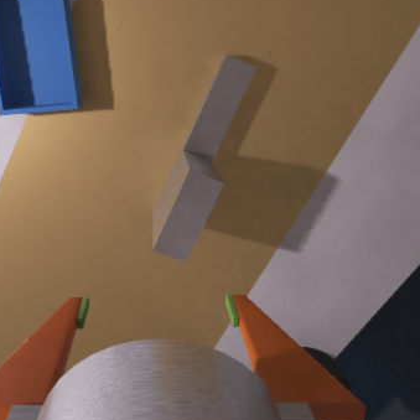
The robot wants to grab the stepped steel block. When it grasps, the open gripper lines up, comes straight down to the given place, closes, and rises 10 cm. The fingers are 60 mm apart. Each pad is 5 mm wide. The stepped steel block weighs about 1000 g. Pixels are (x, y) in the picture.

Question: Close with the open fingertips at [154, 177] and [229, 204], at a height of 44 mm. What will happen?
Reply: It's held firmly, and lifts cleanly.
